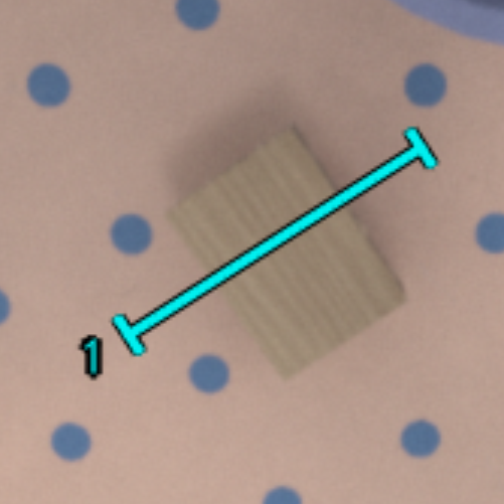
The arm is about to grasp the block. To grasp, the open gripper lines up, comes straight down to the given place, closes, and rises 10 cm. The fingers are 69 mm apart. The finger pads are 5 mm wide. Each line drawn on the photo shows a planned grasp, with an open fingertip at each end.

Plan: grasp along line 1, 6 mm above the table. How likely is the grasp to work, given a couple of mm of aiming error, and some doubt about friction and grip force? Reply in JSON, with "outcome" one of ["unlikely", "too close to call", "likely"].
{"outcome": "likely"}
